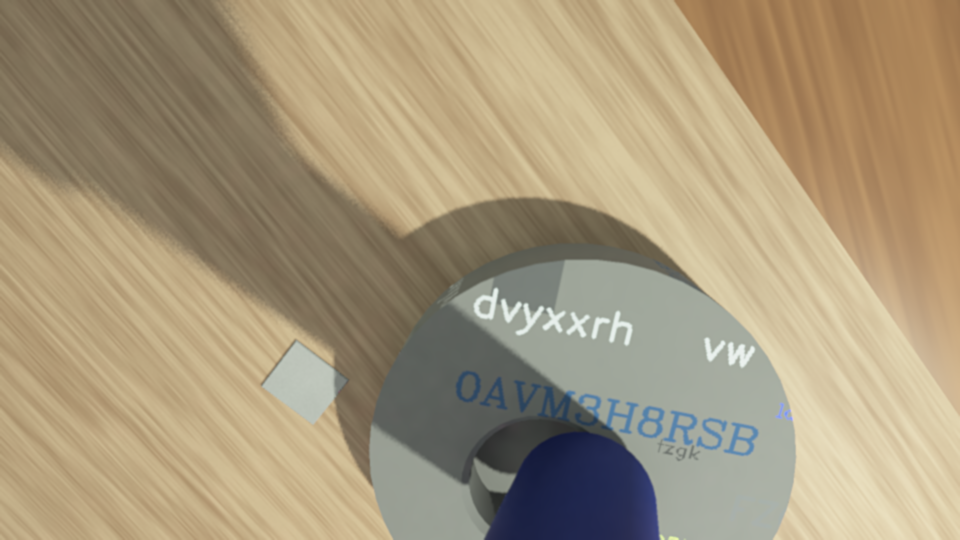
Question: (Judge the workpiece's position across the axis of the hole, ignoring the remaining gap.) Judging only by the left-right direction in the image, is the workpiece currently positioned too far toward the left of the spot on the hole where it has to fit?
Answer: No
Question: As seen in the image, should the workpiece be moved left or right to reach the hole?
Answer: Left
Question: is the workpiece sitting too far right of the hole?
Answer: yes
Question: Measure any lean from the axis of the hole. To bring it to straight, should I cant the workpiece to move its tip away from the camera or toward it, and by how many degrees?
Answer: Tip toward the camera, 11°
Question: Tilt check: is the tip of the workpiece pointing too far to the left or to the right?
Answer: right
